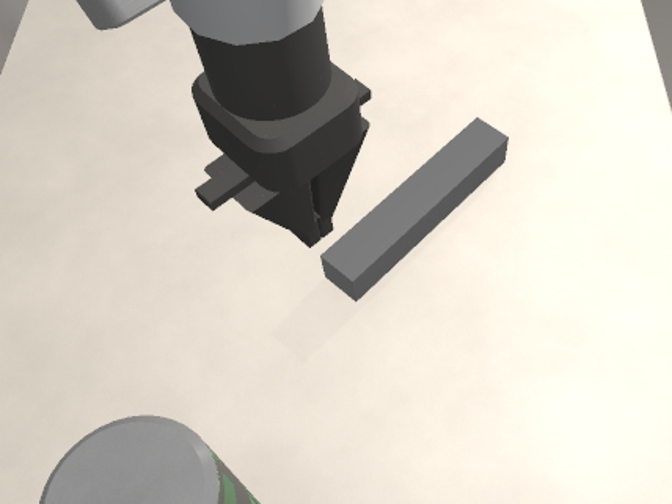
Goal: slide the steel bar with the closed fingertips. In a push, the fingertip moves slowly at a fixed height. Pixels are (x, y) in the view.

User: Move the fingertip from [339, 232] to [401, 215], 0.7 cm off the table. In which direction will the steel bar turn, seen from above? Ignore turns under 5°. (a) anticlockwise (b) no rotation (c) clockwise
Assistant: a
